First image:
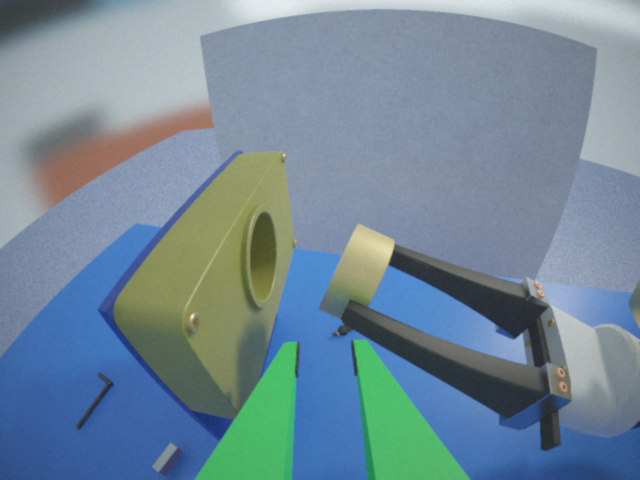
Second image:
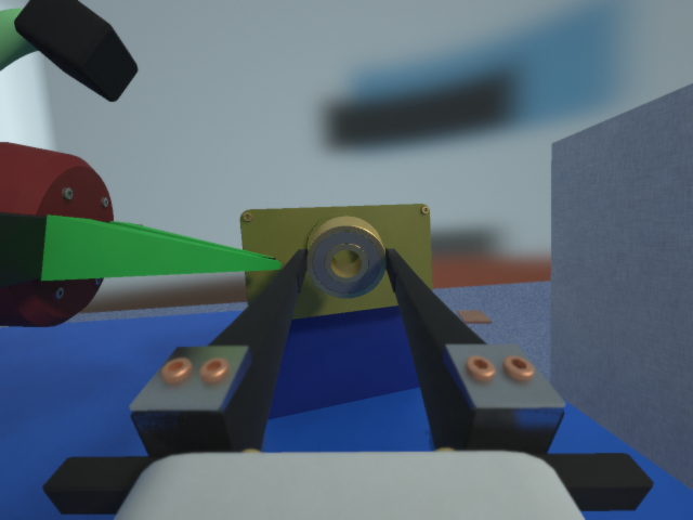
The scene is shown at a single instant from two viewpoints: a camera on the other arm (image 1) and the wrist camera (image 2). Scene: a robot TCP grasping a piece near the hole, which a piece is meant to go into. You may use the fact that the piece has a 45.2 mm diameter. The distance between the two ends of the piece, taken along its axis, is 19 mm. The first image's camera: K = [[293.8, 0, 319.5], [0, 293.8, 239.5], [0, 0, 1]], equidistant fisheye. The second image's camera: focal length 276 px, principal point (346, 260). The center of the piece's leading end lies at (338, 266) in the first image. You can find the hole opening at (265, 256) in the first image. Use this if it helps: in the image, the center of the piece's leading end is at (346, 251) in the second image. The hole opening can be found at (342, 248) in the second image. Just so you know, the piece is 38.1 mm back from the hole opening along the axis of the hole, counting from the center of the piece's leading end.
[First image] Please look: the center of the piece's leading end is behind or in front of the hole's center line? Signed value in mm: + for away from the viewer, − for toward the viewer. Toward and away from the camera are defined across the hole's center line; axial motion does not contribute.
-5
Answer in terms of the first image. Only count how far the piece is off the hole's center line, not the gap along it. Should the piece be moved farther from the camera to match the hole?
Yes
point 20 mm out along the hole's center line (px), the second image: (349, 249)
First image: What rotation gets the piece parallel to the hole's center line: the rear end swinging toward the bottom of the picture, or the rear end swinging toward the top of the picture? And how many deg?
up, 24°
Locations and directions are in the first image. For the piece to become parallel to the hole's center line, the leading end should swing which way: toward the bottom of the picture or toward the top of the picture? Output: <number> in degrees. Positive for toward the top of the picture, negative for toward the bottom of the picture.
-24
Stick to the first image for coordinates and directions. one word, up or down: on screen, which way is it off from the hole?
down
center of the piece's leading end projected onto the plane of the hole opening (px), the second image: (333, 249)
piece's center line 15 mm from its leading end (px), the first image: (367, 279)
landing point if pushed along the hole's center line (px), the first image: (262, 265)
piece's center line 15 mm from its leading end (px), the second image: (346, 261)
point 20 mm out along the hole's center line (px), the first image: (303, 257)
